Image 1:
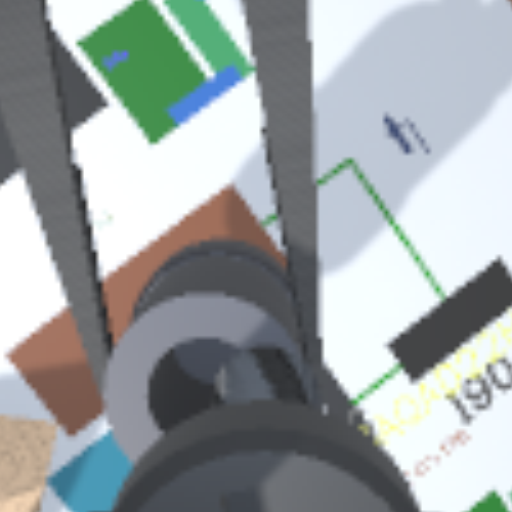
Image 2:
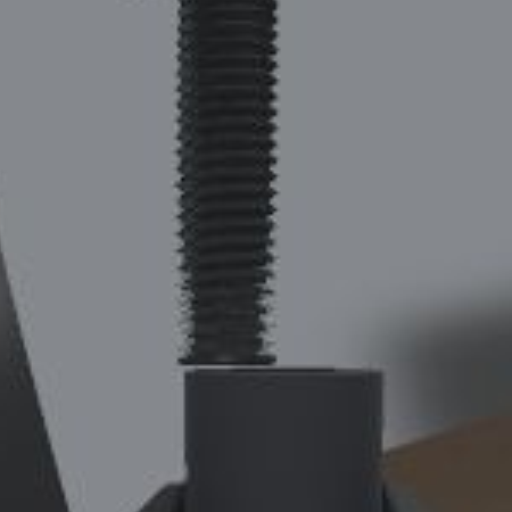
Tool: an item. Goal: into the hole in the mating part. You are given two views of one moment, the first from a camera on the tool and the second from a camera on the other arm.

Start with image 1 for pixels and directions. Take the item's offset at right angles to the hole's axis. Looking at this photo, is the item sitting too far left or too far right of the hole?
It's sitting too far right.

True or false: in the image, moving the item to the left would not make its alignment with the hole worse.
True
